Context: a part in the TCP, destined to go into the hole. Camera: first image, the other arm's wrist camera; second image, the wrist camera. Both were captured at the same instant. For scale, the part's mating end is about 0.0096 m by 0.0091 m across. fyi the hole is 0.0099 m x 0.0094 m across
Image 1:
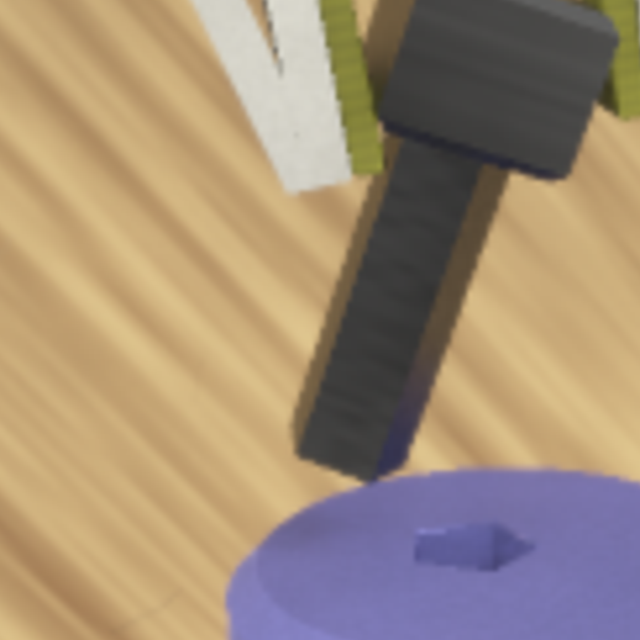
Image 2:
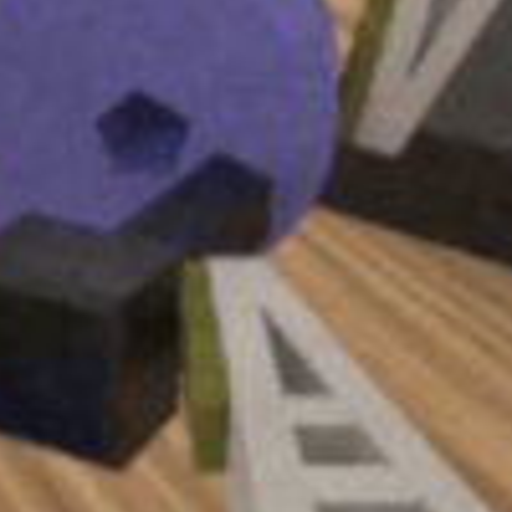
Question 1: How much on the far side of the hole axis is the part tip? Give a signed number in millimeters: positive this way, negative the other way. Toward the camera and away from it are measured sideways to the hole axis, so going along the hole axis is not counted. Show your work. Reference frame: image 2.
Image 2: tip at [232, 200], hole at [142, 137]
Image 1: tip at [343, 452], hole at [472, 545]
Let g be the gap along the axis, d the offset away from image 2's camera, and s the offset to the right in image 2
s ≈ 9.8 mm
In image 2 it looks 3.2 mm out along the axis: 0.46 g + 0.88 d - 0.06 s = 3.2
In image 1 it looks 7.1 mm out along the axis: 0.93 g + 0.38 d = 7.1
Solving: g = 7.5 mm, d = 0.4 mm
Final answer: 0.4

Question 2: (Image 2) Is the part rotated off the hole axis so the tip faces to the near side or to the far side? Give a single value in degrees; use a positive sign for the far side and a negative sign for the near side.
3

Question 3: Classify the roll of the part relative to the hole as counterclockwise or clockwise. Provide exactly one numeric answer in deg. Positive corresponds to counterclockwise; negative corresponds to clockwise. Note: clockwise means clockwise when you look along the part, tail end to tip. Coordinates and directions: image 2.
13
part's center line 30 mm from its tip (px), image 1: [472, 78]
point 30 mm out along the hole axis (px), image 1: [469, 157]
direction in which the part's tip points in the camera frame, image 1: [-0.34, 0.90, 0.29]
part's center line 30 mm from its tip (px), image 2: [81, 327]
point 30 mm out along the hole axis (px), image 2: [93, 299]
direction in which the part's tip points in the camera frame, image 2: [0.48, -0.19, 0.86]
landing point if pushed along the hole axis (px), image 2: [238, 164]
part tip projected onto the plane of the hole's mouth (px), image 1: [346, 544]

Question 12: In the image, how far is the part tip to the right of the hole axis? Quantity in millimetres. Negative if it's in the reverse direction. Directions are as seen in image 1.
-9.8
